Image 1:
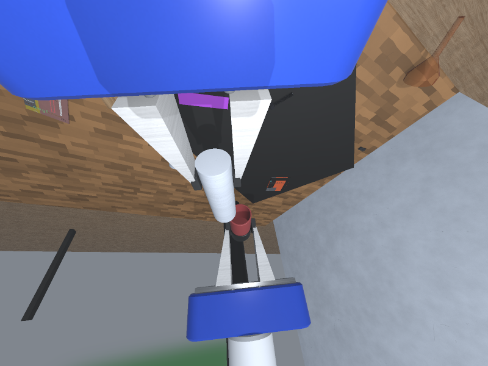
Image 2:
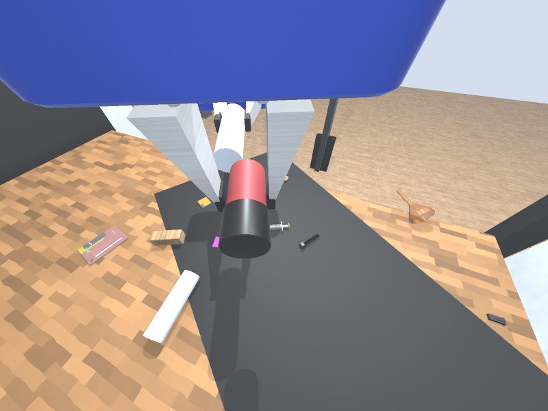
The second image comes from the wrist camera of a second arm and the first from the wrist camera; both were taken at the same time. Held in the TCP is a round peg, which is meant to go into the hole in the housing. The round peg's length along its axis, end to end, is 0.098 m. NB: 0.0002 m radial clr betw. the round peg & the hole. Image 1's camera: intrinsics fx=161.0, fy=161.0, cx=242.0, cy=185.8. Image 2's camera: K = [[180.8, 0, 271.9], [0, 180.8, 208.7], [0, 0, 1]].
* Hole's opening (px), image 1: (240, 214)
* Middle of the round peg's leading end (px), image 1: (224, 212)
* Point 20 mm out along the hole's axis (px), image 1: (239, 208)
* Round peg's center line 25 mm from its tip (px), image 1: (222, 203)
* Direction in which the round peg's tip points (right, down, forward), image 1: [0.00, 0.55, 0.83]
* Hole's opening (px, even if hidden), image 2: (247, 173)
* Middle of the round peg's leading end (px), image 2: (227, 161)
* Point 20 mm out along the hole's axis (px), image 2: (248, 160)
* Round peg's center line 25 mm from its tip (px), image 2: (229, 146)
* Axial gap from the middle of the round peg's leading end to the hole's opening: 17.0 mm
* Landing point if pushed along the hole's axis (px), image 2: (226, 172)
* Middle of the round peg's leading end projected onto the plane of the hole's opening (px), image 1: (226, 217)

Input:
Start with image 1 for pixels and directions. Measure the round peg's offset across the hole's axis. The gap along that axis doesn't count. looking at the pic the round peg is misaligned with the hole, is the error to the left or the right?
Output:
to the left

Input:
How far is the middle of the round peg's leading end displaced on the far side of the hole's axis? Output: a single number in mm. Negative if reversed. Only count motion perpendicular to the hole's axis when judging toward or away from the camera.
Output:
-1.0

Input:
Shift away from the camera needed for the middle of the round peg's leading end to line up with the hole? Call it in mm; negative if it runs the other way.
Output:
+1.0
